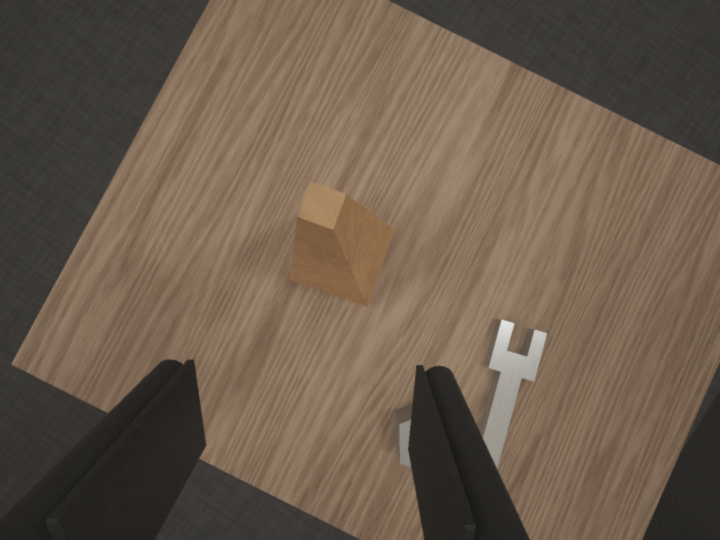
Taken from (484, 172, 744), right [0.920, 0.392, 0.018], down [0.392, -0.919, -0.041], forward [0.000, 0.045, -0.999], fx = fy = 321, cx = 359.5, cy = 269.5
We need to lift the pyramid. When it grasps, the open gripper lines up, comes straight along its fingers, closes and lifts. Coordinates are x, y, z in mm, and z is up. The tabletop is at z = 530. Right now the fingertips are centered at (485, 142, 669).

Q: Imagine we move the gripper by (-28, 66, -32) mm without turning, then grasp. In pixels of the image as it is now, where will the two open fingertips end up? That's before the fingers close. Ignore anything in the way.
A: (252, 150) and (395, 155)

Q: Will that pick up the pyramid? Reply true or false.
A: false

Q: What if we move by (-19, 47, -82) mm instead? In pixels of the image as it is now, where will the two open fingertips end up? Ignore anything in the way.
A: (283, 235) and (381, 238)

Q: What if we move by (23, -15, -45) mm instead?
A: (300, 421) and (431, 424)

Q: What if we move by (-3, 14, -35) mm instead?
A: (261, 322) and (402, 326)

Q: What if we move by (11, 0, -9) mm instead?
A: (258, 408) and (446, 412)
